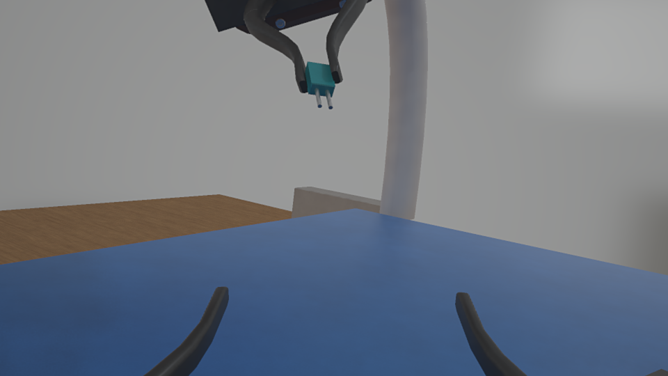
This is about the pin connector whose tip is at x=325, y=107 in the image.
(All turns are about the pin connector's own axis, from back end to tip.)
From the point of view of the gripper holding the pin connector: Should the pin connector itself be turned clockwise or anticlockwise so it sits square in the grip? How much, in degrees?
clockwise, 28.6 deg
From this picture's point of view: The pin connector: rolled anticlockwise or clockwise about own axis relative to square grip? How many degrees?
clockwise, 28.6 deg
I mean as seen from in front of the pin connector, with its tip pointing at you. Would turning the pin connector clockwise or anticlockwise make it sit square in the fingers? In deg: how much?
anticlockwise, 28.6 deg
